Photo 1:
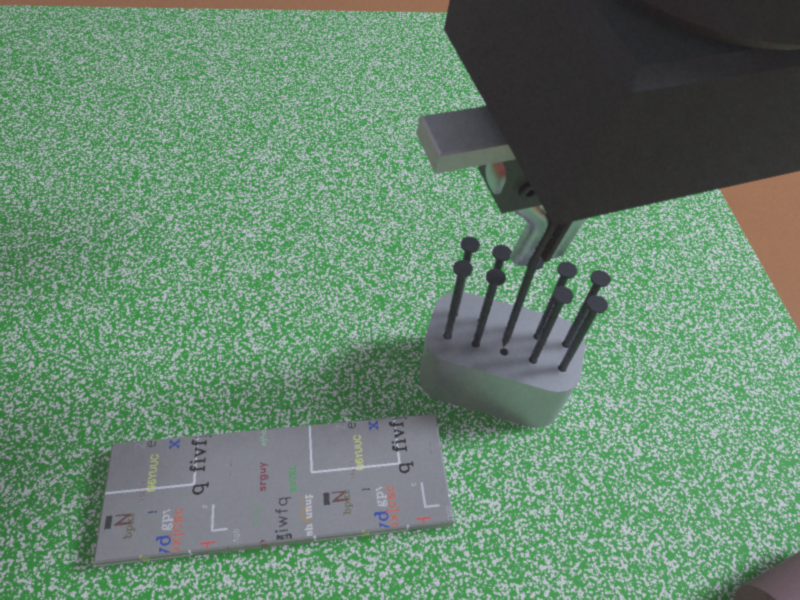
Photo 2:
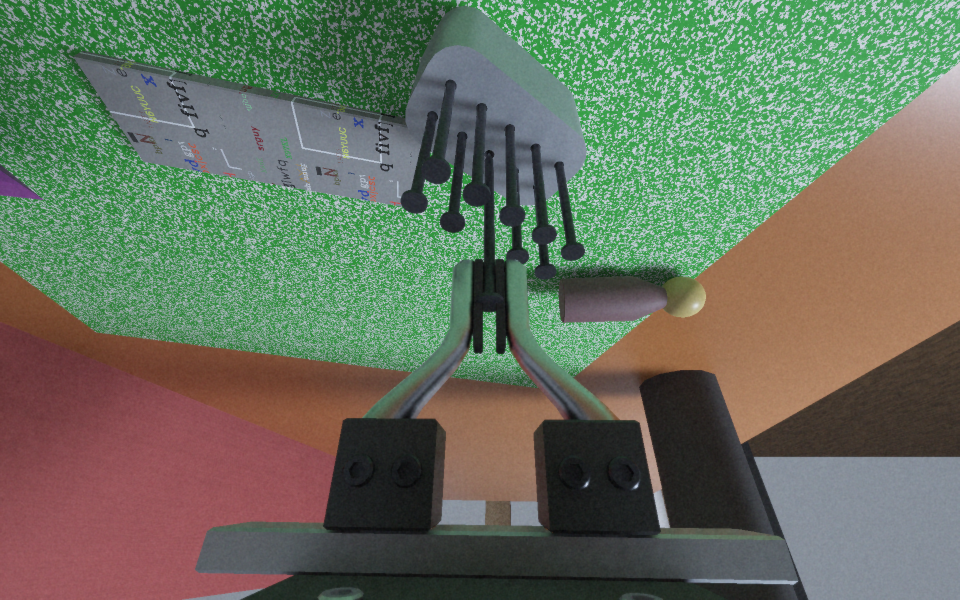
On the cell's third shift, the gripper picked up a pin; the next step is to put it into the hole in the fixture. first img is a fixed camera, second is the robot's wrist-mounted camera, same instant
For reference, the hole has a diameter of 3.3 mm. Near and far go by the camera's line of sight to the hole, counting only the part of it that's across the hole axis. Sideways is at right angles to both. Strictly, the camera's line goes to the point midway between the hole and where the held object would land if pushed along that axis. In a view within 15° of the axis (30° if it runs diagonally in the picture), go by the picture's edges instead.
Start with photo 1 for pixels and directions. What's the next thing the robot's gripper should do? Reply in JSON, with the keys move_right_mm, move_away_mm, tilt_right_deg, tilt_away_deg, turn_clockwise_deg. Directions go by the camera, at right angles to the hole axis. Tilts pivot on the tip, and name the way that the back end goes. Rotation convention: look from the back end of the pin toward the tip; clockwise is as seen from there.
{"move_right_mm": 1.0, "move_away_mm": -0.9, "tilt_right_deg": 0, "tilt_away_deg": -2, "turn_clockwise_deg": 0}

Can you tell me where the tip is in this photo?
x=503, y=346

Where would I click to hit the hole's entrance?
x=504, y=351

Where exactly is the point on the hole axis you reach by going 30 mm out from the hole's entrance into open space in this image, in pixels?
x=522, y=304

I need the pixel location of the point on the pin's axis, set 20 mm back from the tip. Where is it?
x=515, y=314

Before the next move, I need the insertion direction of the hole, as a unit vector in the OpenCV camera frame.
[-0.06, 0.59, 0.80]

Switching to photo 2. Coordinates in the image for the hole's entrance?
x=489, y=154

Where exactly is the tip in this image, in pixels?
x=489, y=153

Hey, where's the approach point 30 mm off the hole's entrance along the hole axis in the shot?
x=487, y=215

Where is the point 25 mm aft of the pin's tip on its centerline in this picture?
x=489, y=201

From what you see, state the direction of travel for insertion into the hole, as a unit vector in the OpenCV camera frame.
[0.03, -0.82, 0.57]

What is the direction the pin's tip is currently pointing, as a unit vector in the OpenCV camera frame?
[0.01, -0.80, 0.60]

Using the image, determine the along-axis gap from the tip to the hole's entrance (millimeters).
2 mm

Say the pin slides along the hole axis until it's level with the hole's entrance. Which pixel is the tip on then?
x=489, y=151

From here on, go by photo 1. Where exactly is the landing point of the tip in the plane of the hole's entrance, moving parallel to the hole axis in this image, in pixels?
x=502, y=349

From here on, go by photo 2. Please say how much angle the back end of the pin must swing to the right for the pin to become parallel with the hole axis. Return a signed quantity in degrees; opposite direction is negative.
-1

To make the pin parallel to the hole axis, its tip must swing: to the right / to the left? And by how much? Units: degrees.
Right, 1°

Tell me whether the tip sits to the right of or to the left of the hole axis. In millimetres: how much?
0 mm
